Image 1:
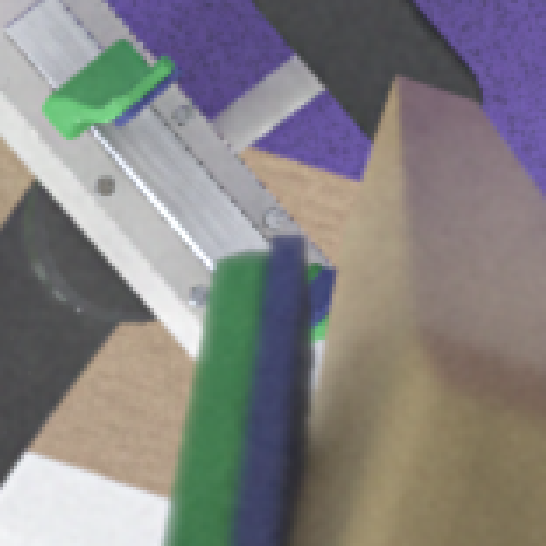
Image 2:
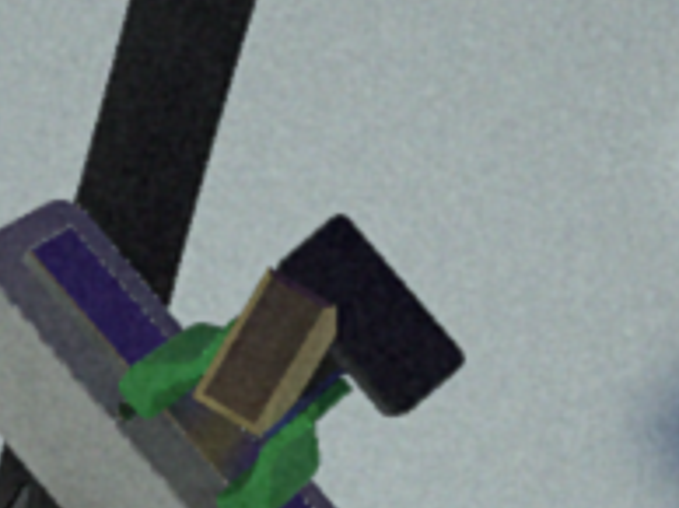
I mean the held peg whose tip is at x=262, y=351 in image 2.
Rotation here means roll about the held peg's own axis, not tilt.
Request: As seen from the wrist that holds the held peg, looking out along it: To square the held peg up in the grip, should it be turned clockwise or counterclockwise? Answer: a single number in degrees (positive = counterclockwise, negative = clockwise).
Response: 18.5

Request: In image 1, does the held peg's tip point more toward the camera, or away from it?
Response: Away

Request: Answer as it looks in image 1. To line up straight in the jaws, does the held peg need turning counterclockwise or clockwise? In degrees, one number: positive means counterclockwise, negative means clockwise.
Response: 18.5

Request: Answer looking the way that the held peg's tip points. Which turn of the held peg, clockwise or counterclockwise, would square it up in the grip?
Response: Counterclockwise
